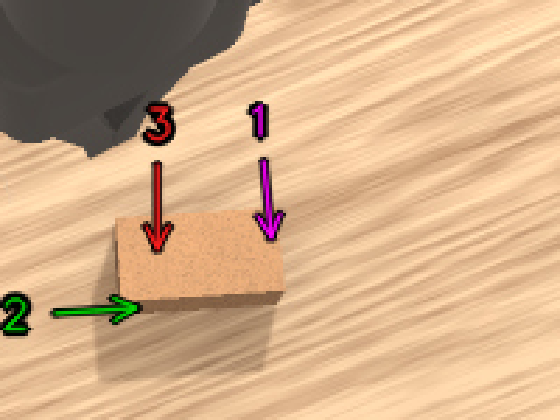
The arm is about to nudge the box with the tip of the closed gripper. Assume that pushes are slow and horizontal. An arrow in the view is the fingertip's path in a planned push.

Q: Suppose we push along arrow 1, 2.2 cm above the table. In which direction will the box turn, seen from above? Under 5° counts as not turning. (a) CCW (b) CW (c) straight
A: b
